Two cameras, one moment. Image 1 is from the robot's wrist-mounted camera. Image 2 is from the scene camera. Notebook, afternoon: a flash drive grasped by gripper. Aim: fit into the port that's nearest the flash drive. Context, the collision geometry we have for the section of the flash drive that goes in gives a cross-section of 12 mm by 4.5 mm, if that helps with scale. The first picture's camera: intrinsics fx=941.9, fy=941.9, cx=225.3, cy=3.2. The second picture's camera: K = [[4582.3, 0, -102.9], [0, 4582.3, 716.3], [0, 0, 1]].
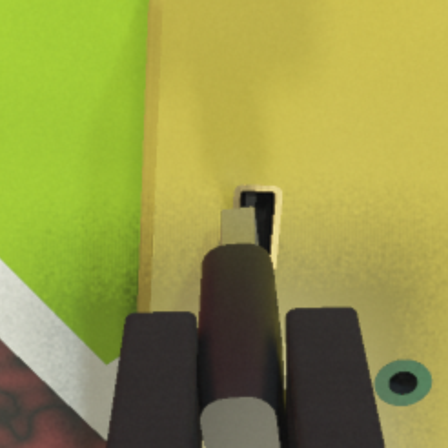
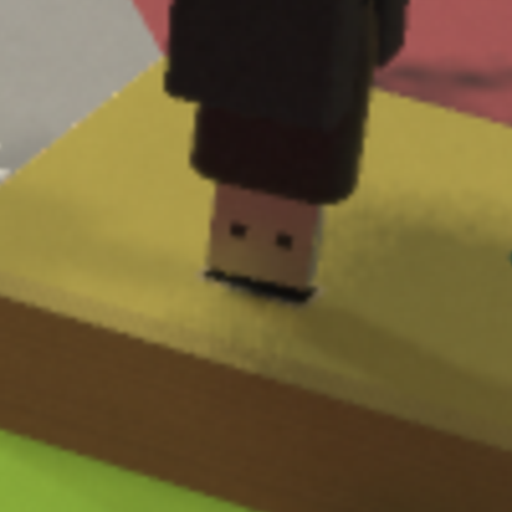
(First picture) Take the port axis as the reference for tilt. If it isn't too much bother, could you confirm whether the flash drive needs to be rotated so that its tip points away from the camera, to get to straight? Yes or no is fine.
Yes
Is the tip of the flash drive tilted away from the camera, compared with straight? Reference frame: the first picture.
No
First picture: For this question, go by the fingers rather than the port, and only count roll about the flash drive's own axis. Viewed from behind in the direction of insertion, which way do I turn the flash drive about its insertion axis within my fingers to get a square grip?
Clockwise
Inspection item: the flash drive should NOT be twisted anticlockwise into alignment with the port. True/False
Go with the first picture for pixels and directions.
True
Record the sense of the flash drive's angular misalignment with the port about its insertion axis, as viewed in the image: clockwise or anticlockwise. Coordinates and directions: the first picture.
anticlockwise
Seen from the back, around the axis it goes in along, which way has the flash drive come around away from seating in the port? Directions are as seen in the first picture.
Counterclockwise
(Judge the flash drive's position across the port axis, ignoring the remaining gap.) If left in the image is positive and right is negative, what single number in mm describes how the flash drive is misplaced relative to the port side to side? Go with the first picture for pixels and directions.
+1.9 mm
